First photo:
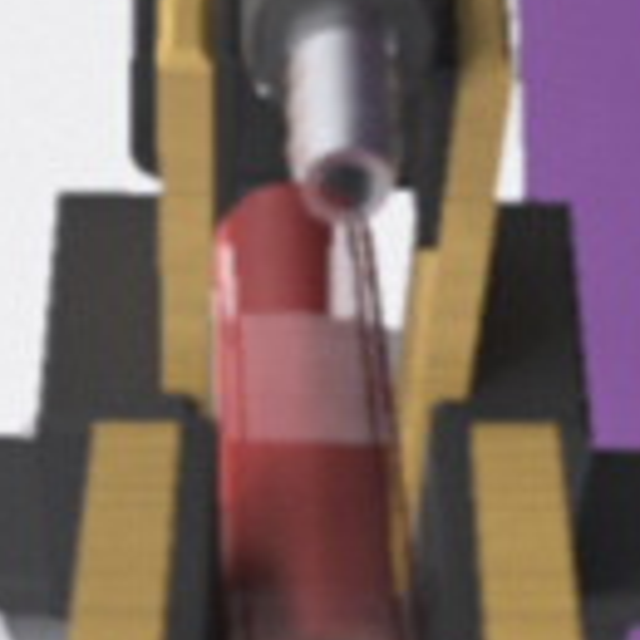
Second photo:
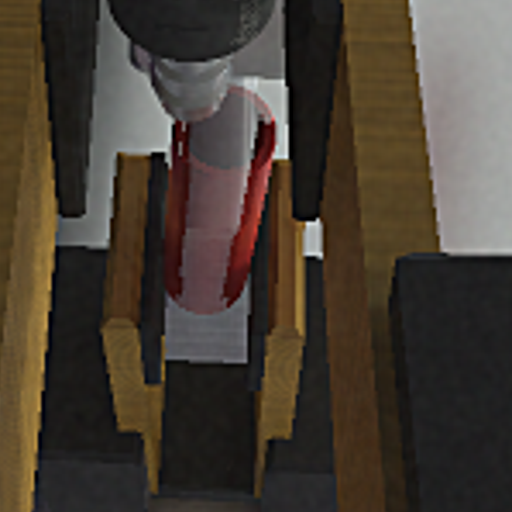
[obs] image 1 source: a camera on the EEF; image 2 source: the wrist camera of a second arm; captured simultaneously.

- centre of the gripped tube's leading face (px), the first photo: (294,248)
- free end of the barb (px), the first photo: (346,187)
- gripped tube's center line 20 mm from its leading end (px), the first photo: (309,448)
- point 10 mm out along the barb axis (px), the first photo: (350,278)
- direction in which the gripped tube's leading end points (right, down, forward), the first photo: [-0.02, -0.65, 0.76]
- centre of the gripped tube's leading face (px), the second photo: (224,130)
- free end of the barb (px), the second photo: (190,93)
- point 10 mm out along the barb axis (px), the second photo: (189,140)
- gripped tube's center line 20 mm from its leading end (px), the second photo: (213,208)
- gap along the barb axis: 5.8 mm
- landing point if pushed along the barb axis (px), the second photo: (226,102)
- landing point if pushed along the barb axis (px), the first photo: (294,197)
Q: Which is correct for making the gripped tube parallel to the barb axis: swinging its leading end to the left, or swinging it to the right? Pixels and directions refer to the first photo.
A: right
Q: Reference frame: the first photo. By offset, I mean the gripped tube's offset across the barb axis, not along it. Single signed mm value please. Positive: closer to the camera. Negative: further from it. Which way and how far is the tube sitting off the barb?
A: -0.6
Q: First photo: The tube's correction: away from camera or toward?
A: Toward the camera.
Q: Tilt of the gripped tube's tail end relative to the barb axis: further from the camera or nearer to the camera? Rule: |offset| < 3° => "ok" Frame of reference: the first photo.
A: ok
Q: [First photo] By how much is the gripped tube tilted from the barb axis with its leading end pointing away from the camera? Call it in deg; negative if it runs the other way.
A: 1.4
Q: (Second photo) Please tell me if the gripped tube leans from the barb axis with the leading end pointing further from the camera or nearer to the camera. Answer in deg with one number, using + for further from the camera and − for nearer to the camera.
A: -1.5
